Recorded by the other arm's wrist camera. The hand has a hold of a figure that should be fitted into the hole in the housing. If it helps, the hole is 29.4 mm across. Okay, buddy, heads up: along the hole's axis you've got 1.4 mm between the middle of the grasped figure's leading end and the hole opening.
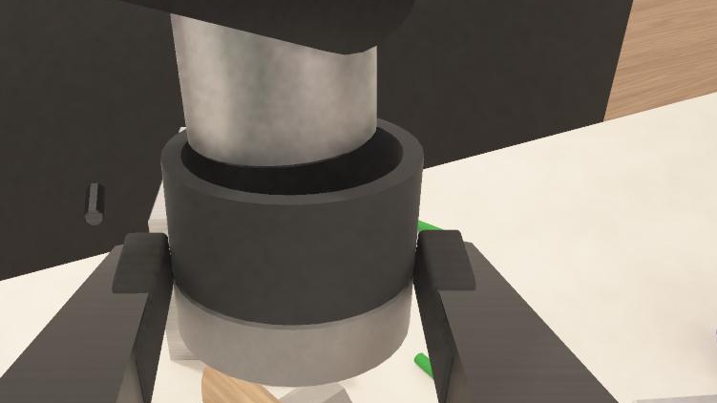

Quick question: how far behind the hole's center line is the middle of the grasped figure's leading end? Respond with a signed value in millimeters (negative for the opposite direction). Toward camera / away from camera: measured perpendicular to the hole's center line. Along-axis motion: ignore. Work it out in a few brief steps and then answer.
Leading end at (281, 131), hole at (291, 148)
Gap along the axis ≈ 1.4 mm
Pushed straight in, it lands at (282, 141)
Its miss has a component of 6.8 px away from the viewer
Scale that way ≈ 2.69 px/mm
Offset = 6.8 / 2.69 = 2.5 mm
=> 2.5
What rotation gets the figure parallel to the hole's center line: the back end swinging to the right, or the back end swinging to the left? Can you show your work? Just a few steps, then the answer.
Leading end at (281, 131)
10 mm back along its center line: (276, 57)
If it were straight, that would be at (280, 57)
The difference has a component of 4.0 px to the left
At about 7.8 px/mm, that's 4.0 / 7.8 = 0.5 mm
Its back end leans asin(0.5 / 10) = 3° that way, so its leading end points to the right
=> Right
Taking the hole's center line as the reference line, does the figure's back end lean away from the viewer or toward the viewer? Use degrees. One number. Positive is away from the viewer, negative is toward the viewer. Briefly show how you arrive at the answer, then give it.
If it were straight, the figure would be seen about 70° from end-on
It's seen about 70° from end-on
Its back end leans 70 - 70 = 0°
=> 0
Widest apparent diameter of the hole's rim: 223 px
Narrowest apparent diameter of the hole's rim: 82 px
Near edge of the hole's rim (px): (292, 195)
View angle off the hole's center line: 69°
